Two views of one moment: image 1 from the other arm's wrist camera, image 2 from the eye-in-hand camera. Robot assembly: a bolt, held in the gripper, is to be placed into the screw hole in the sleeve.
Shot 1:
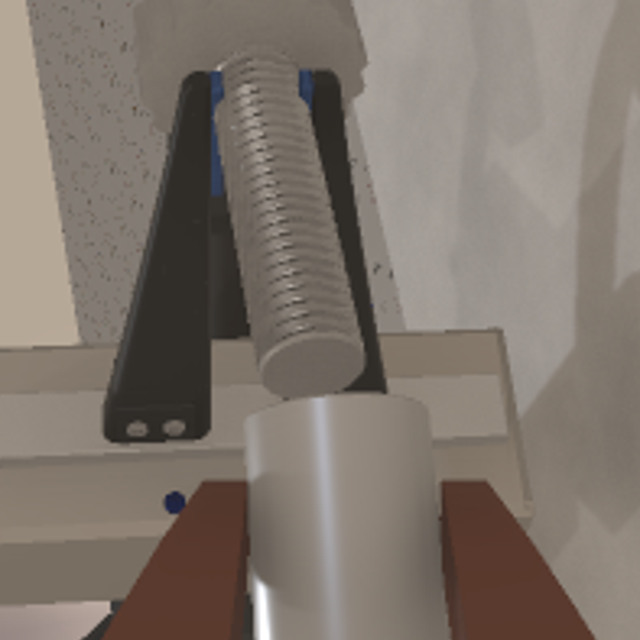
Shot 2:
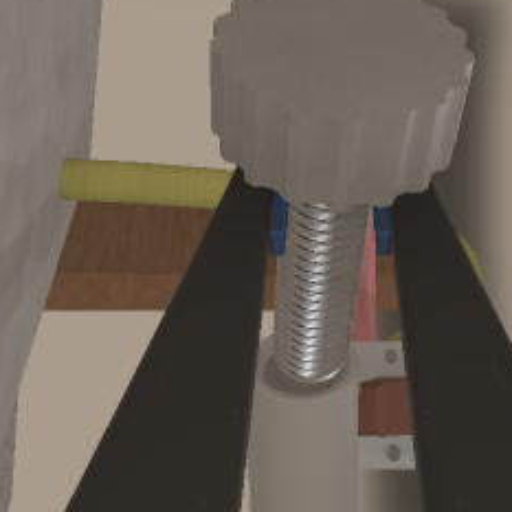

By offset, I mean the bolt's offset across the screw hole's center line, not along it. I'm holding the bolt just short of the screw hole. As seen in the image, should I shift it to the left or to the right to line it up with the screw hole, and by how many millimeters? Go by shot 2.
To the left, 1.7 mm
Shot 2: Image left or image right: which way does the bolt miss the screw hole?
Image right
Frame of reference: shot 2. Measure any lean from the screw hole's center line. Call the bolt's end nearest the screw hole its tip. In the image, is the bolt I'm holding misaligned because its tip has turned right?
No
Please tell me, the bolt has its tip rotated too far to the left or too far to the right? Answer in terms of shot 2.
Too far to the left.
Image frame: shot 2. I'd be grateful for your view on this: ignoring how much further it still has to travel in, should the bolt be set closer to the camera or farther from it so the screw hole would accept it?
farther
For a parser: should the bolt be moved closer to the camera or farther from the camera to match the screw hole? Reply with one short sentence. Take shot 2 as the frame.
It should be moved farther from the camera.
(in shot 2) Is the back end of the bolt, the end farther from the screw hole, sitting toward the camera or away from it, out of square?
Toward the camera
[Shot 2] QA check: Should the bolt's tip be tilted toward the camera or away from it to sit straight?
The tip should be tilted 21° toward the camera.
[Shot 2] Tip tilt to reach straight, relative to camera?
21° toward the camera.
